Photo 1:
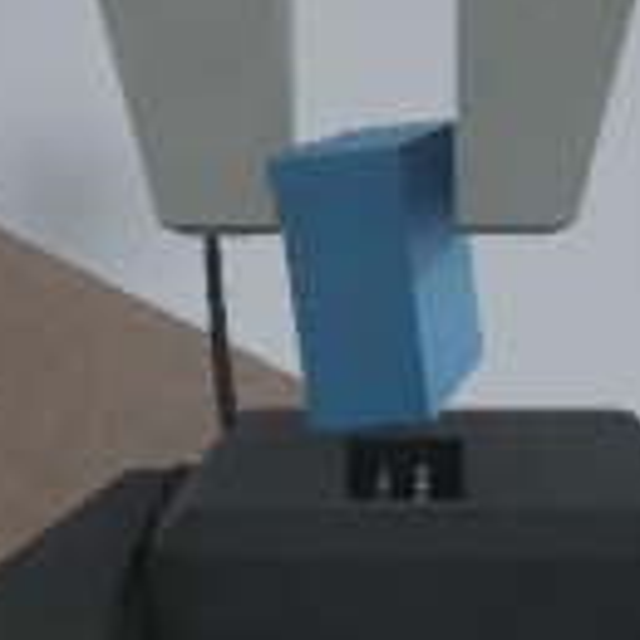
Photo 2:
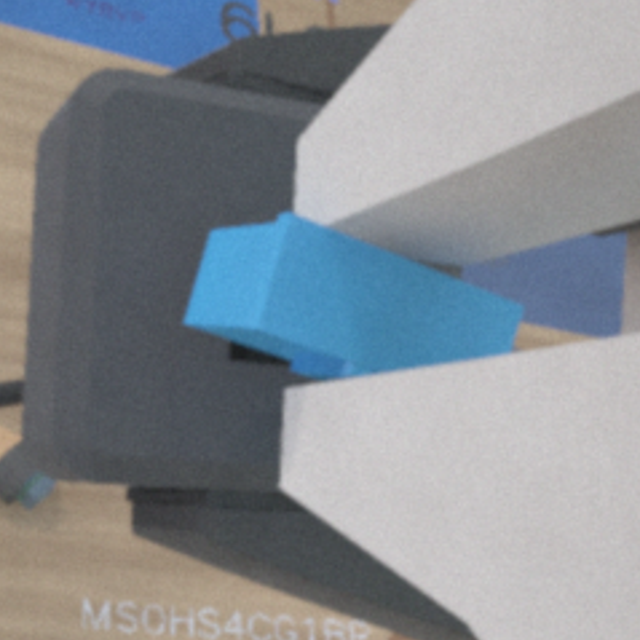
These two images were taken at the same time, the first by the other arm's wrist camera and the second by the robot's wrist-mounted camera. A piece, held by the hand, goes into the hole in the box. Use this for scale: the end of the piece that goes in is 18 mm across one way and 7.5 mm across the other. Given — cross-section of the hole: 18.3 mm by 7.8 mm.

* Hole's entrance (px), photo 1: (401, 466)
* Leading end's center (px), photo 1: (403, 395)
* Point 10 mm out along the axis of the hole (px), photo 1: (400, 309)
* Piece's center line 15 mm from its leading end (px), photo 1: (374, 168)
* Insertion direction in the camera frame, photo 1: [0.00, 0.97, 0.23]
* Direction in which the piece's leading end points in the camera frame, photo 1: [0.12, 0.95, 0.28]
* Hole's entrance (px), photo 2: (333, 325)
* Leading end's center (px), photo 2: (297, 313)
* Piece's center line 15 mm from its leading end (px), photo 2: (384, 316)
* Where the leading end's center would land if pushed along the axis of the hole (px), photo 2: (280, 318)
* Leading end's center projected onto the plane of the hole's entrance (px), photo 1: (404, 450)
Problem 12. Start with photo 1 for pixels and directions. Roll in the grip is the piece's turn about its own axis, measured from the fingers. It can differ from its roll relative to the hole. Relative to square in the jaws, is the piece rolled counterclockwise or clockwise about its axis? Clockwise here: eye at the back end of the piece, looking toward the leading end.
Clockwise
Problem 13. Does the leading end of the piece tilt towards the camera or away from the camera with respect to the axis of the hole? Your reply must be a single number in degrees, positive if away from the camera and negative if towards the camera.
+3
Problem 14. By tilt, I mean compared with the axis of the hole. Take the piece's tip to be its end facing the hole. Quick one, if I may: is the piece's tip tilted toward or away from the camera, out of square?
Away
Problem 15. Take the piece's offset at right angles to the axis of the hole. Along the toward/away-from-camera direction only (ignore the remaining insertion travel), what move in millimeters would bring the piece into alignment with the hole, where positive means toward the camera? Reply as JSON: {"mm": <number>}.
{"mm": 4.8}
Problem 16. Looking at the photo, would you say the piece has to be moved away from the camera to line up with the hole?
No
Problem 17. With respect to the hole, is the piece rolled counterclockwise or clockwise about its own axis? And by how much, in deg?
Clockwise, 12°
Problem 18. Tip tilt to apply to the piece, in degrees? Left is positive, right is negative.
+7°
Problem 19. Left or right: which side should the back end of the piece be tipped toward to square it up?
Right
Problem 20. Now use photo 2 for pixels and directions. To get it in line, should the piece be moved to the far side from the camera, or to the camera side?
To the far side from the camera, 4.5 mm.
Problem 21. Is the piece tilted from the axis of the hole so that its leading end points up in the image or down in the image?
Up
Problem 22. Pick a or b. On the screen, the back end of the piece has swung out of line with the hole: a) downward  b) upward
a
